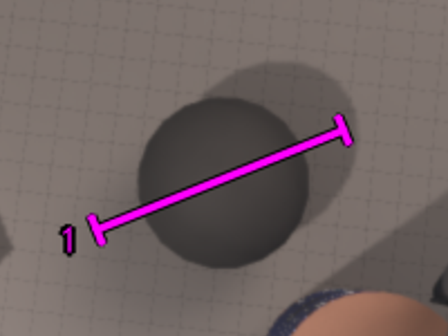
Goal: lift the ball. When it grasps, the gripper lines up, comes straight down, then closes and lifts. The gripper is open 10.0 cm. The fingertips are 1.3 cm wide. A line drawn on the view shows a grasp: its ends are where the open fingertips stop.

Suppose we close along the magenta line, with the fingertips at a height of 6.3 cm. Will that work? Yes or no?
No
